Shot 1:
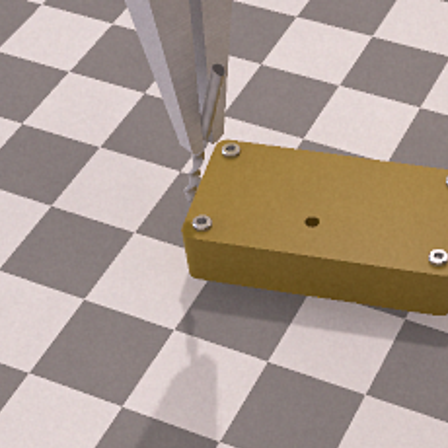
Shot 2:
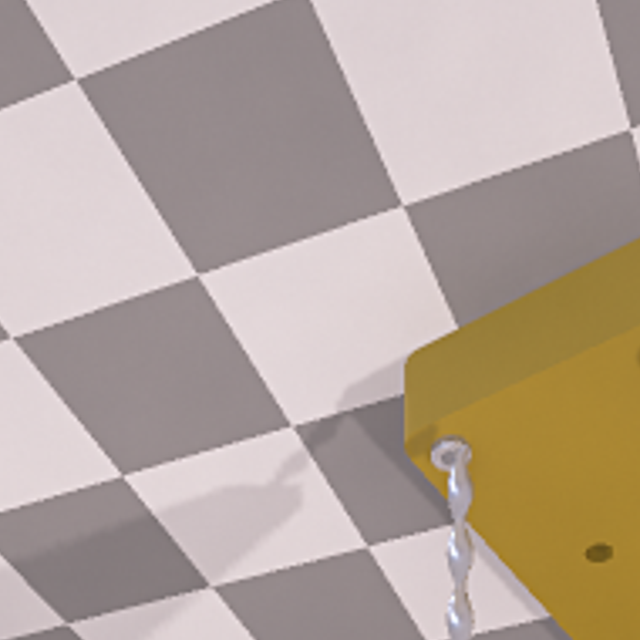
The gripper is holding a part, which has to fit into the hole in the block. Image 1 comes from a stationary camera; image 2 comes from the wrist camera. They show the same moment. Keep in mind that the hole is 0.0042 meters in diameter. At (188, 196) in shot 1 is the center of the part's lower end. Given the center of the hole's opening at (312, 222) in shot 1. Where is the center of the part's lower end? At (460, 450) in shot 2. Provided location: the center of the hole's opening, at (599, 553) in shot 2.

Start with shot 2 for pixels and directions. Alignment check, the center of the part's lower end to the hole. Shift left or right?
right

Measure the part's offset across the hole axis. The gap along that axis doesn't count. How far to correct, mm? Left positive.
-17 mm

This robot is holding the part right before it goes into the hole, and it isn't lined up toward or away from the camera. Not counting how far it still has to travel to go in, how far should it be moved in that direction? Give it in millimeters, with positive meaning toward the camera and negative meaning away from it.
-30 mm

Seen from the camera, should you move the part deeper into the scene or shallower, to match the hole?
Deeper

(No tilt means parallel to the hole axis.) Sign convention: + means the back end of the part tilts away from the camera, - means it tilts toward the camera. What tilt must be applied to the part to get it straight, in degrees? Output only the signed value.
-22

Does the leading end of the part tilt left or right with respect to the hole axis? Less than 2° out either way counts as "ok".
right

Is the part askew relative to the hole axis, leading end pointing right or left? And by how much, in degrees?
right, 4°

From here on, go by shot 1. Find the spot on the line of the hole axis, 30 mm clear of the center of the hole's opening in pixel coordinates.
(308, 135)

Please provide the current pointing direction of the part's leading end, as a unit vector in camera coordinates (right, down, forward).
[-0.26, 0.28, 0.93]

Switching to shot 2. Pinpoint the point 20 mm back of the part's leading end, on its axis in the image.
(460, 601)

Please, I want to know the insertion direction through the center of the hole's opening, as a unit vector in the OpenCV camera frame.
[0.00, -0.76, 0.65]

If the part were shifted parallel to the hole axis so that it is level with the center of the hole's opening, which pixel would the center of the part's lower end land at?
(459, 417)

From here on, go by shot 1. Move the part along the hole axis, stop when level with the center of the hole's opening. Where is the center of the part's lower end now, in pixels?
(191, 213)
